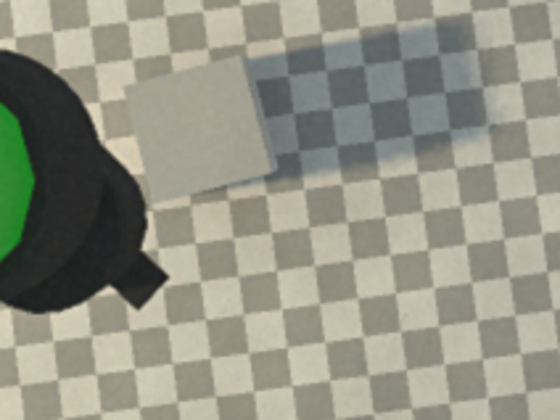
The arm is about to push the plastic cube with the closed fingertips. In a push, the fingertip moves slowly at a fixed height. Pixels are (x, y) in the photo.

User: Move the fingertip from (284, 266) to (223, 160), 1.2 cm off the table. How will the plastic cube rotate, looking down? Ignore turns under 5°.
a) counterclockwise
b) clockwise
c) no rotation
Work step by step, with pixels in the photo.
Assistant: In the photo, it goes mostly up.
The center of mass is at (203, 128).
The push's line passes through the center of mass.
Pushing up, through the center of mass, slides it with almost no turn.
Answer: c
